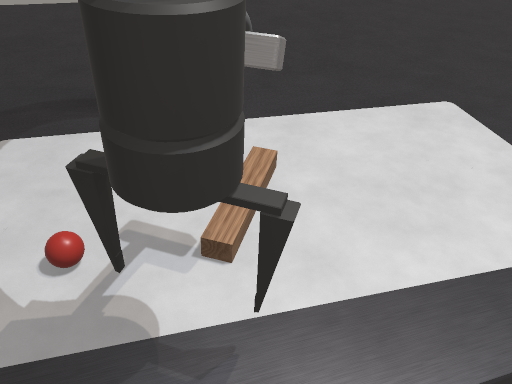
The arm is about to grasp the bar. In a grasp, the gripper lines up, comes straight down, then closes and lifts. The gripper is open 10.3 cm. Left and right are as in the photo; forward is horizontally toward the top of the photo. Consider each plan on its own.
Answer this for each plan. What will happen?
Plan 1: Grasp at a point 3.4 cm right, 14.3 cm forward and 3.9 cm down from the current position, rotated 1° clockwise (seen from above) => It's held firmly, and lifts cleanly.
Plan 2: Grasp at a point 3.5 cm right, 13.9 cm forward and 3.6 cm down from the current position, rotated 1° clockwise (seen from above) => It's held firmly, and lifts cleanly.
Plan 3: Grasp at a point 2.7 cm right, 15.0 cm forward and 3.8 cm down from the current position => It's held firmly, and lifts cleanly.
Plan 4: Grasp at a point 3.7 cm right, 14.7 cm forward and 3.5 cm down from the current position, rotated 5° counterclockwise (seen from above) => It's held firmly, and lifts cleanly.
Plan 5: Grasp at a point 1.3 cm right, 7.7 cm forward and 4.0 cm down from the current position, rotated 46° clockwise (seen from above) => It slips out as the fingers close.
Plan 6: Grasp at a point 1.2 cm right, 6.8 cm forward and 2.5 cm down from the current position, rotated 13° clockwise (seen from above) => It slips out as the fingers close.
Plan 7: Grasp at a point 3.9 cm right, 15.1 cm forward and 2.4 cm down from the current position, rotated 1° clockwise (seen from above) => It's held firmly, and lifts cleanly.
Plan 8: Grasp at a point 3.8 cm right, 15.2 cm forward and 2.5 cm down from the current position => It's held firmly, and lifts cleanly.
